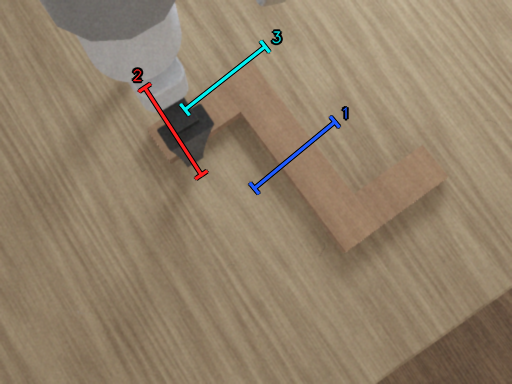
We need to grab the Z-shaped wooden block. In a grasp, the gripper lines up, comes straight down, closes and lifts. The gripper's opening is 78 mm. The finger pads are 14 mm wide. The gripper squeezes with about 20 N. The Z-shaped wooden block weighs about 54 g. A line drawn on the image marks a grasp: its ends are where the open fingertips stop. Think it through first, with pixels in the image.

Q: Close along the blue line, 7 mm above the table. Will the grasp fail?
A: Open fingertips: (254, 188) and (334, 121)
Way in: clear.
The fingers overlap it by 4 mm from their tips.
Width at the pads: 30 mm
Once gripped, the pads press on it about 5° from head-on.
Weight: about 54 g
Center of mass: (295, 154), 1 mm horizontally from the middle of where it's gripped
The pads can hold that.
Answer: No
